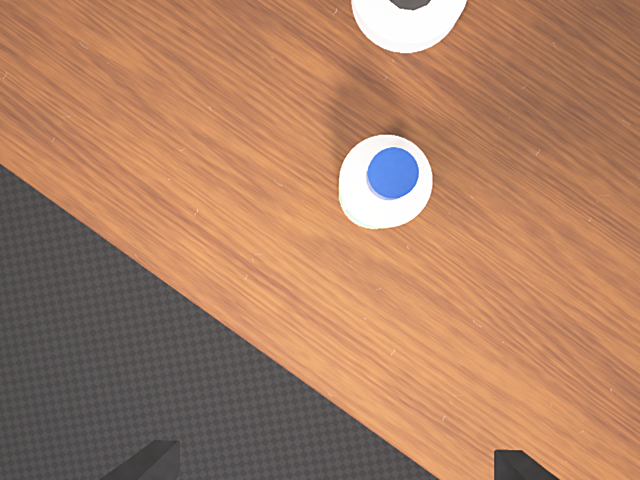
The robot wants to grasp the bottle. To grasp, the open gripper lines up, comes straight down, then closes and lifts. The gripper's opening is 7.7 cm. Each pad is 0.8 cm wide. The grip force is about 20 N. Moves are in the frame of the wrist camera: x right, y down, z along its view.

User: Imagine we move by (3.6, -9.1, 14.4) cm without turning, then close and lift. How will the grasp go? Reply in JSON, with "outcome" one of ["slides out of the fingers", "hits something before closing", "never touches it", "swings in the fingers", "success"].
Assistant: {"outcome": "success"}

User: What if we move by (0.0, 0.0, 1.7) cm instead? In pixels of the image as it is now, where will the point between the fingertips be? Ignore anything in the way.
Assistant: (332, 429)

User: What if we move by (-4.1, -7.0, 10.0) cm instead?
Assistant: (243, 207)

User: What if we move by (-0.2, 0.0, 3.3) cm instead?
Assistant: (326, 406)

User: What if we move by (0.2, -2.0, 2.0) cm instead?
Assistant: (338, 357)

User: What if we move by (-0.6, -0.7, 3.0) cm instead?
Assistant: (311, 386)
